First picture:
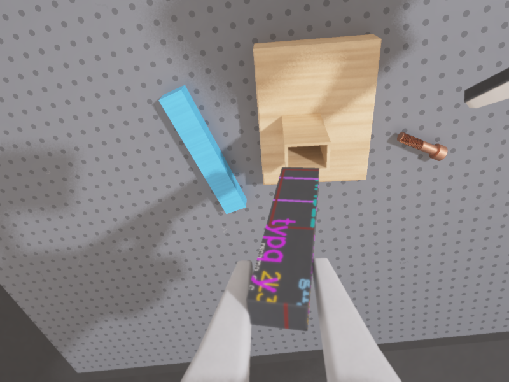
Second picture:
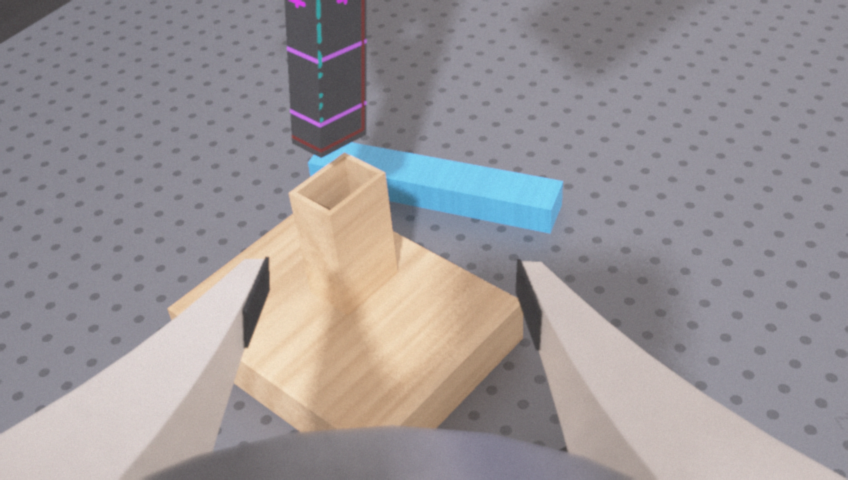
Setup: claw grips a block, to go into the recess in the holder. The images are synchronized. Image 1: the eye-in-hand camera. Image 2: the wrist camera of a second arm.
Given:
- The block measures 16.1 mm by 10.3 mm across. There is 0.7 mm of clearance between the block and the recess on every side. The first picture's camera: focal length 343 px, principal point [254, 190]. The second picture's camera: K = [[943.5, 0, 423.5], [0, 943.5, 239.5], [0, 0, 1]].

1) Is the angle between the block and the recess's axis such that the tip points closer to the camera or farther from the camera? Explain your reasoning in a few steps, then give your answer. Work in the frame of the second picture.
If it were straight, the block would be seen about 53° from end-on
It's seen about 60° from end-on
Its tail end leans 60 - 53 = 7° farther from the camera, so its tip points closer to the camera
Answer: closer

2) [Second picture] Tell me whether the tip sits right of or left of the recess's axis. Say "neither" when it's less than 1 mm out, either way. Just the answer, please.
neither

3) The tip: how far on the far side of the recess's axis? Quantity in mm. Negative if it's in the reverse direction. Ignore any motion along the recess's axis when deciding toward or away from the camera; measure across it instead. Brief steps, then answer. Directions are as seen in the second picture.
The second picture: tip at [329, 140], recess at [337, 182]
The first picture: tip at [300, 177], recess at [307, 157]
Let g be the gap along the axis, d the offset away from the second picture's camera, and s the offset to the right in the second picture
s ≈ -0.1 mm
In the second picture it looks 10.8 mm out along the axis: 0.77 g + 0.63 d = 10.8
In the first picture it looks -4.7 mm across the axis (right is positive): -0.77 d - 0.63 s = -4.7
Solving: g = 9.0 mm, d = 6.2 mm
Answer: 6.2

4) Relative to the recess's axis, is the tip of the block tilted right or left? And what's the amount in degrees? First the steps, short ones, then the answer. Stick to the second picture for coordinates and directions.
Tip at [329, 140]
30 mm back along its center line: [326, 27]
If it were straight, that would be at [311, 35]
The difference has a component of 16.1 px right
At about 4.35 px/mm, that's 16.1 / 4.35 = 3.7 mm
Its tail end leans asin(3.7 / 30) = 7° that way, so its tip points left
Answer: left, 7°
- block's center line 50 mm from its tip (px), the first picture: [287, 256]
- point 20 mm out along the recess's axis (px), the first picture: [312, 180]
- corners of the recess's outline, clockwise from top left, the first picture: [287, 147], [327, 144], [326, 168], [288, 170]
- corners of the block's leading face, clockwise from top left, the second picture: [294, 144], [337, 123], [364, 135], [321, 158]
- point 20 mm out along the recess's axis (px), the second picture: [326, 118]
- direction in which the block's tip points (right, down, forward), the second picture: [-0.04, 0.81, 0.59]
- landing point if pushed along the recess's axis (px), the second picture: [334, 167]
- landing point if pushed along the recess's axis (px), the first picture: [299, 167]

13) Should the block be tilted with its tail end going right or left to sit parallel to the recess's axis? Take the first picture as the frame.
right

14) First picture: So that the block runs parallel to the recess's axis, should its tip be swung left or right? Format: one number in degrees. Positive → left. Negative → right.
9
